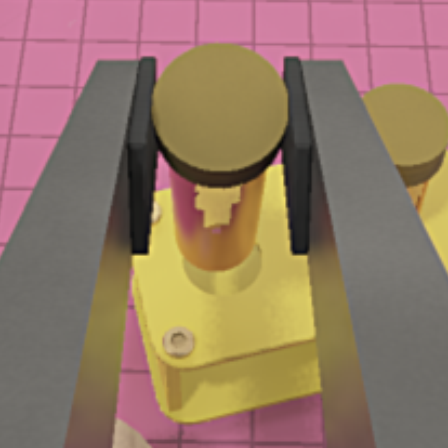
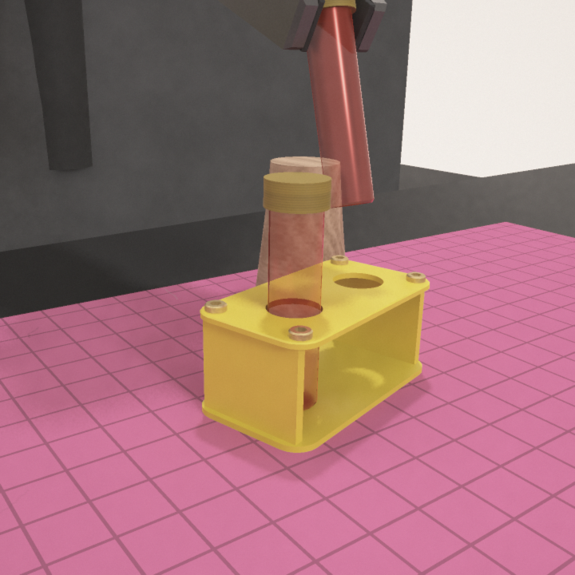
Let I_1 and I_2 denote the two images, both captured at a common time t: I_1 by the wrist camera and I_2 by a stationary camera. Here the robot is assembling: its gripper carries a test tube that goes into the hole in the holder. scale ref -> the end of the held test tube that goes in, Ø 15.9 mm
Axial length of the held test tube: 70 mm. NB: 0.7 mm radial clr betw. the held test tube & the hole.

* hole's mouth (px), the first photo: (222, 259)
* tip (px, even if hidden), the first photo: (215, 232)
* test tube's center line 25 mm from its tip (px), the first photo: (216, 196)
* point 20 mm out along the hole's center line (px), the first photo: (222, 212)
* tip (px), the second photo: (350, 205)
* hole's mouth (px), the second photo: (358, 280)
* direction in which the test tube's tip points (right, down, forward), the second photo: [0.14, 0.98, 0.13]
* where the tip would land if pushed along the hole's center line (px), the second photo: (347, 274)
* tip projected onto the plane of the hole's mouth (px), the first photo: (215, 288)
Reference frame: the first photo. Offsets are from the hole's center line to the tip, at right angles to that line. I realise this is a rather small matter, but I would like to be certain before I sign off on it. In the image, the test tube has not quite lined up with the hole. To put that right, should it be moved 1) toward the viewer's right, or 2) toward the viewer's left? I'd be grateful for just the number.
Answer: 1
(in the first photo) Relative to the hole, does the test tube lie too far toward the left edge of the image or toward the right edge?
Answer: It lies too far toward the left edge.
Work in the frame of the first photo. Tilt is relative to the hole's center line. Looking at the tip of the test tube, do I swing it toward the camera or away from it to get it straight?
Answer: Toward
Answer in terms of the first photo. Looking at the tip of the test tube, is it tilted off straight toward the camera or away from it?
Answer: Away
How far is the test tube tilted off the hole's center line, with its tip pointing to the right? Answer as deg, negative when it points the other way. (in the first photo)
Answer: -1
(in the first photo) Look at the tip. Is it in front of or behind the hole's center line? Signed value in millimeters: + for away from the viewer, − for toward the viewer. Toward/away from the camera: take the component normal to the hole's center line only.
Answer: -7
